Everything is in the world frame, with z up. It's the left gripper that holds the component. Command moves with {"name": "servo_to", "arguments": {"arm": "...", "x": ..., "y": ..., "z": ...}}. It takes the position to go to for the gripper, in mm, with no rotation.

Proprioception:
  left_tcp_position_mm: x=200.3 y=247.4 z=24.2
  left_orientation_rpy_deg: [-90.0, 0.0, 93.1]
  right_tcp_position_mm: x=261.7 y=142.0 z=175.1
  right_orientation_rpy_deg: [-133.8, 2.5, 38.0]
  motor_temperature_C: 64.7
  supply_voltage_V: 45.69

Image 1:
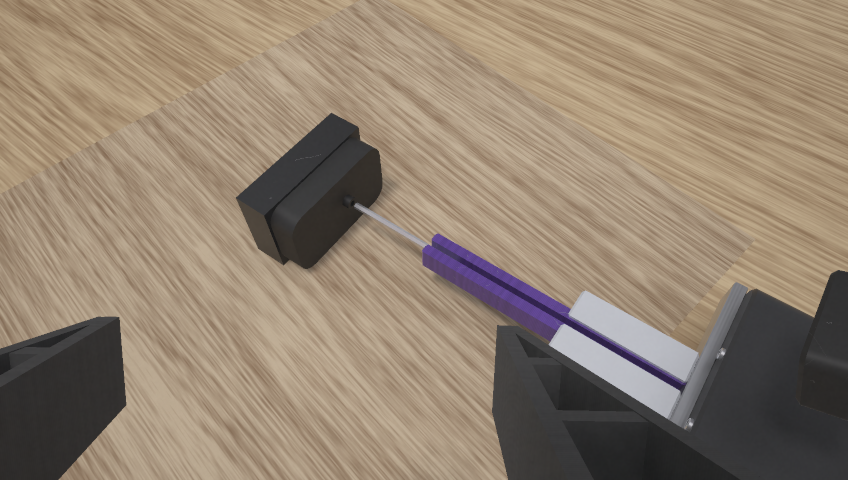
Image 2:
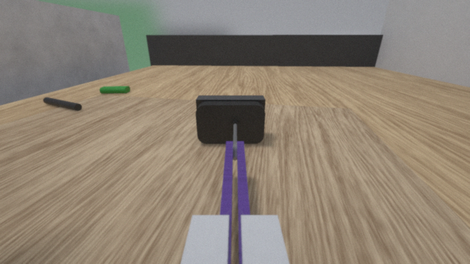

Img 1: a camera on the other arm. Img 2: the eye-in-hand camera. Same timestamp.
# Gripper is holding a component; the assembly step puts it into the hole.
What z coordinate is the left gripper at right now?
24.2 mm
